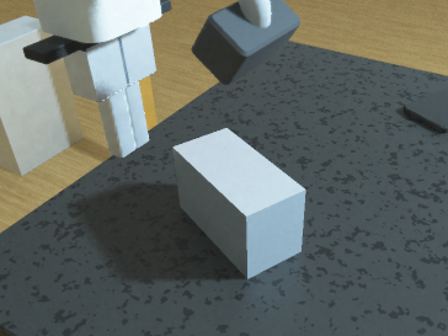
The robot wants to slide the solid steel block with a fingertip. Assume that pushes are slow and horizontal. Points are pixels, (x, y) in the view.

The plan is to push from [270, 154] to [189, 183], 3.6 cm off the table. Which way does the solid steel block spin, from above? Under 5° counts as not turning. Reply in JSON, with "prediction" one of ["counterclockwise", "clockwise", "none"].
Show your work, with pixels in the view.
In the view, it goes mostly left.
The center of mass is at [236, 199].
The push's line passes above the center of mass.
Pushing left, above the center of mass, turns it counterclockwise.
Answer: {"prediction": "counterclockwise"}
